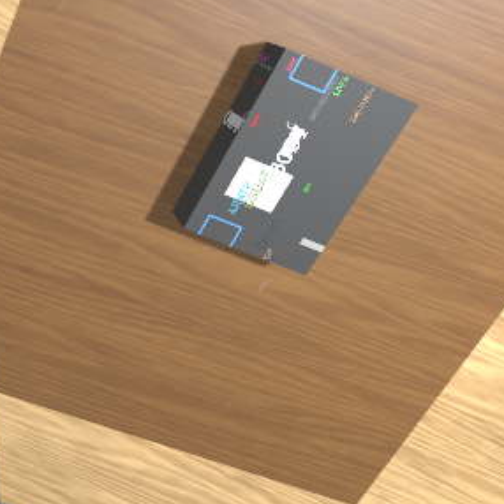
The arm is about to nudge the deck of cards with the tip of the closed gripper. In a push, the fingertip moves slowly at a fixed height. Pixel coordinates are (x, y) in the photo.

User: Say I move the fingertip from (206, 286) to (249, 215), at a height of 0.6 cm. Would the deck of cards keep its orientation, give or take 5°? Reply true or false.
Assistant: true
